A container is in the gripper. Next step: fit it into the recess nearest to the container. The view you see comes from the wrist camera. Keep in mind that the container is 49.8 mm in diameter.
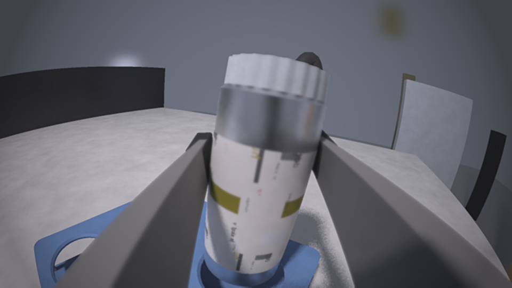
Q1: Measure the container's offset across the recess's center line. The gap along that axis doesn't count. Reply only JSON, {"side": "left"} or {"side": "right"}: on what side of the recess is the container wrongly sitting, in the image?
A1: {"side": "left"}
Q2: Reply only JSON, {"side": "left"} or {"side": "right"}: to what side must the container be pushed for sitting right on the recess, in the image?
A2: {"side": "right"}
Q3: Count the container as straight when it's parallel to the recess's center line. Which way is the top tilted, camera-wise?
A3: Away from the camera.
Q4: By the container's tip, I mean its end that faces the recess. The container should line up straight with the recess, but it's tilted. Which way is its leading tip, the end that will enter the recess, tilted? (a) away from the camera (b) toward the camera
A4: b
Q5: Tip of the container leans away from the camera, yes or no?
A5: No
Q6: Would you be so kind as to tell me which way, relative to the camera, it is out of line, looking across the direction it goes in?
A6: Away from the camera
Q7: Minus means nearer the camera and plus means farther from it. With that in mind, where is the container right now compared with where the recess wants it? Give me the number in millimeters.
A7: +5.9 mm
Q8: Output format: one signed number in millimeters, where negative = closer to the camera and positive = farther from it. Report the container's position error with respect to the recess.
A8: 5.9
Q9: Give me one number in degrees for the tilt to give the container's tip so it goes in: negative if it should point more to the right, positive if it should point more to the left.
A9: -5°
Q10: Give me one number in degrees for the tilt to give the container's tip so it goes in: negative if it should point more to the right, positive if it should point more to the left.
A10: -5°
